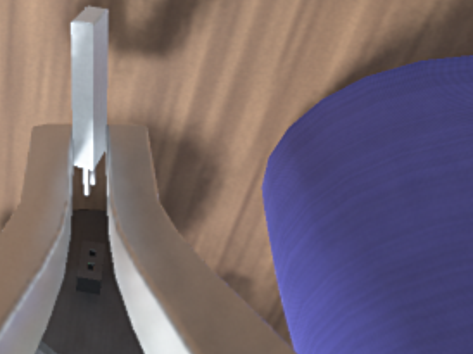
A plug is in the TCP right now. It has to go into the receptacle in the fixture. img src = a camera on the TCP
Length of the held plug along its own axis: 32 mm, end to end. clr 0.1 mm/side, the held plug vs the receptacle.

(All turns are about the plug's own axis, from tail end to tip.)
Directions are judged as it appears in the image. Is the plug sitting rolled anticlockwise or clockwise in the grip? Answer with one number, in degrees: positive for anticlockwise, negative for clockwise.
-22
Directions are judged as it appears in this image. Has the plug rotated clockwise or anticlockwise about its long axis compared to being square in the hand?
clockwise
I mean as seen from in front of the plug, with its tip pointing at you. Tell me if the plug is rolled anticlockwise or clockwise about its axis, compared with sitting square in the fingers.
anticlockwise
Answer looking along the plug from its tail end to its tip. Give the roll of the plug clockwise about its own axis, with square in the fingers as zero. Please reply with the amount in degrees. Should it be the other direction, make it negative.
22
